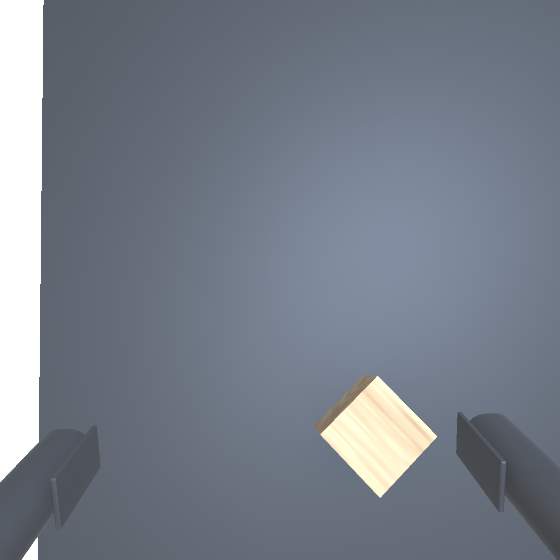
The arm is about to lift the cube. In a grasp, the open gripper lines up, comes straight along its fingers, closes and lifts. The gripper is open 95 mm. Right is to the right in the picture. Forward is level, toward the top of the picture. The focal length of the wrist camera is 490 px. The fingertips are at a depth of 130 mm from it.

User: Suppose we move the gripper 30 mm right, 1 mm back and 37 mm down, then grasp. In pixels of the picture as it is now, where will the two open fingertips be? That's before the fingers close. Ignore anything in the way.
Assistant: (227, 432) and (505, 422)

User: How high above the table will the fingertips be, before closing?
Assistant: 10 mm

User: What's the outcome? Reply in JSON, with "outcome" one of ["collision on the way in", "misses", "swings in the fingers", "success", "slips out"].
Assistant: {"outcome": "success"}
